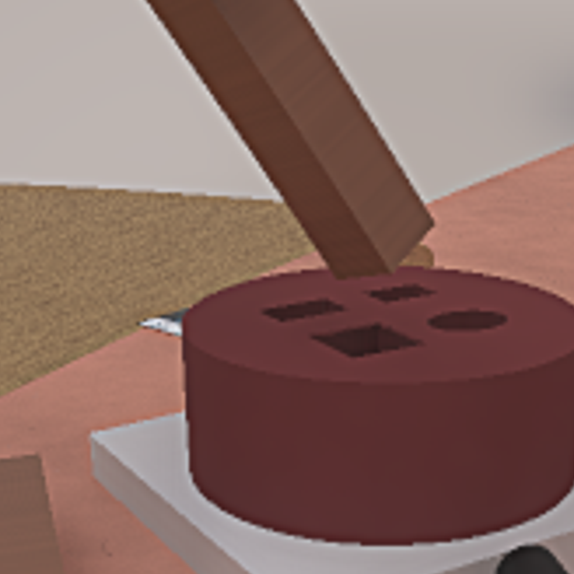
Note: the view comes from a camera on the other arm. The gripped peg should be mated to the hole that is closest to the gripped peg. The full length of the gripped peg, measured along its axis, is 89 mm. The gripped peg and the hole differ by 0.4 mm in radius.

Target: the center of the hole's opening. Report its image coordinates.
(366, 339)
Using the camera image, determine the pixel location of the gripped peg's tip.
(386, 252)
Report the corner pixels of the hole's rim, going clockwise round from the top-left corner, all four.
(310, 335), (378, 322), (424, 343), (353, 357)
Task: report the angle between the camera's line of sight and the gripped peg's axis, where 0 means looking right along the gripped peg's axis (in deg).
69°
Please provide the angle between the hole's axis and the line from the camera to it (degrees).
72°
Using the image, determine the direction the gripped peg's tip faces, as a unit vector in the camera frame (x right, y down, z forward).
[0.50, 0.67, 0.55]
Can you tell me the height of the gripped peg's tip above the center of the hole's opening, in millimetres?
22 mm
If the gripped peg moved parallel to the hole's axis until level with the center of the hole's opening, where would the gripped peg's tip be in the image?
(385, 341)
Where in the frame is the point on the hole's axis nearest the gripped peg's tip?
(366, 250)
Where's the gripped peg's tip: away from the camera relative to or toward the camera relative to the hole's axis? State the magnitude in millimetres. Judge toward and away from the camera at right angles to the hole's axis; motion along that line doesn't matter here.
Hard to tell from this view: probably between 8 mm toward and 4 mm away. I'd look again from closer, or from another side.
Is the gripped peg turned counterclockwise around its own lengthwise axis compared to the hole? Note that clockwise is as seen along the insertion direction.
Yes
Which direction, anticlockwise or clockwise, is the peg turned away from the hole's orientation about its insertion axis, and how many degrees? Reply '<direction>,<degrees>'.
anticlockwise,15
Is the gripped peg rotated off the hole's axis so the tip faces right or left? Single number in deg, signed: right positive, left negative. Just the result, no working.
30
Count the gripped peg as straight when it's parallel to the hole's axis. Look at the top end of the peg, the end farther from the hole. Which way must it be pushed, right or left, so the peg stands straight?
Right
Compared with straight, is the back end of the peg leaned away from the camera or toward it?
Toward the camera
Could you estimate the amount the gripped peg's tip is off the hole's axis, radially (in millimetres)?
5 mm
